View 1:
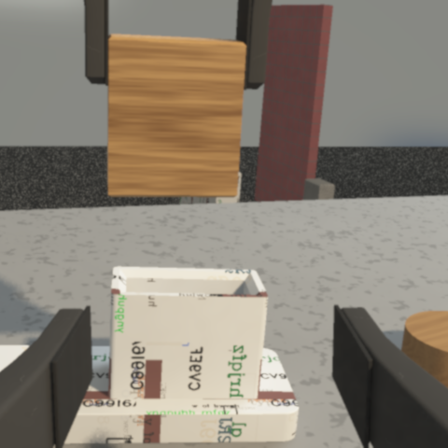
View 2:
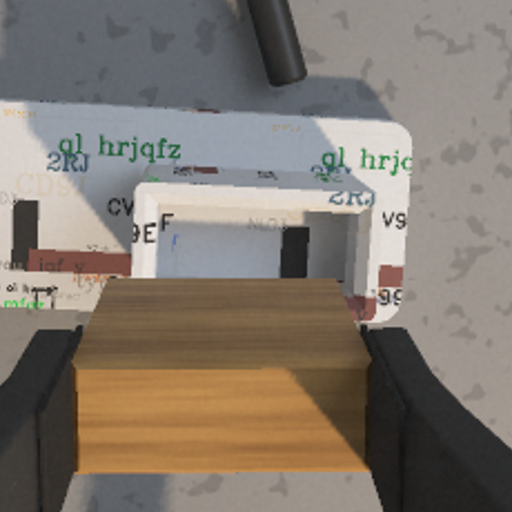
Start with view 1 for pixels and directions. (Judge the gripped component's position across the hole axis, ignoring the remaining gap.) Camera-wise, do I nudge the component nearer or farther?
farther
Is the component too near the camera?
Yes
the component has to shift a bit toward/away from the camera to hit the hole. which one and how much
away, 6.0 mm
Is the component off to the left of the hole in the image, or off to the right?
It's off to the left.
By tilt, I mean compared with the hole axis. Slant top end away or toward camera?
away
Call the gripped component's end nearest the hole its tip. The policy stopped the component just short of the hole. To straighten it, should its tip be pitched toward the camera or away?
Its tip should be pitched toward the camera.
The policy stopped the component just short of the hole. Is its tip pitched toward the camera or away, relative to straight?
Its tip is pitched away from the camera.
